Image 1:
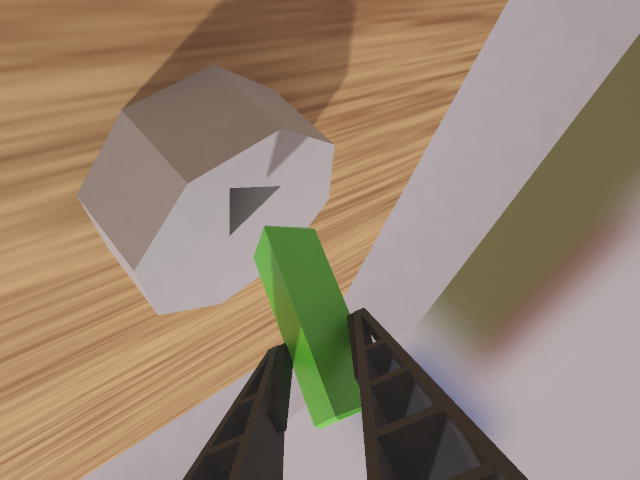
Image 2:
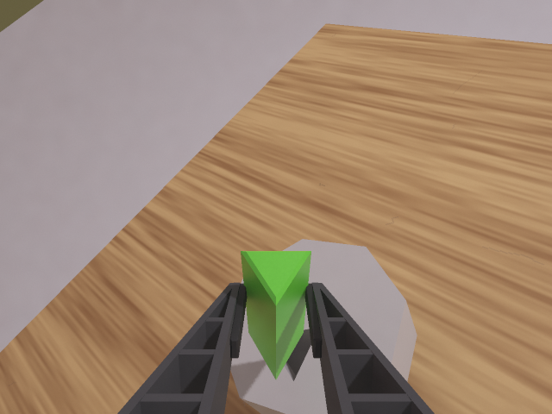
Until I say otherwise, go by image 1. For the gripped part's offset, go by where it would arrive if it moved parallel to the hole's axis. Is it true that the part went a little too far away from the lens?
No
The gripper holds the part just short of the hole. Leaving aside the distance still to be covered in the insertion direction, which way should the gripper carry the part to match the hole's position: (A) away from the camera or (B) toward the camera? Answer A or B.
A
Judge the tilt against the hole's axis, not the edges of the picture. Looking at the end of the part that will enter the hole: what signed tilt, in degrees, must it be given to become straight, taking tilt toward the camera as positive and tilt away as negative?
-2.1°
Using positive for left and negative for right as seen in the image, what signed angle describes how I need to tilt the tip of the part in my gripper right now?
20.7°
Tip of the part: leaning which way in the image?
Right
